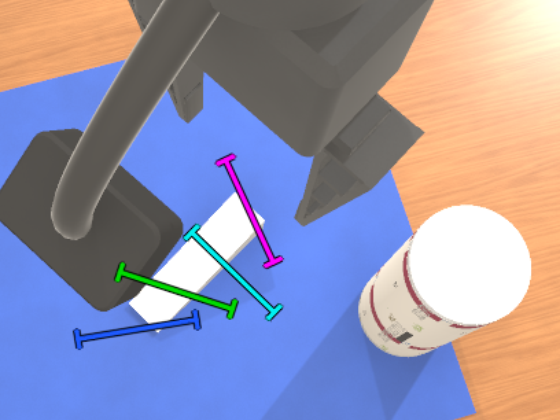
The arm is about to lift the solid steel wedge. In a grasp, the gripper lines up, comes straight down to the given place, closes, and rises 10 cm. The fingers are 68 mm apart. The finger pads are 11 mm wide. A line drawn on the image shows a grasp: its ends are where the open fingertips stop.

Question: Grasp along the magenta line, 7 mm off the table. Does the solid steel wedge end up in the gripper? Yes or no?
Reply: No
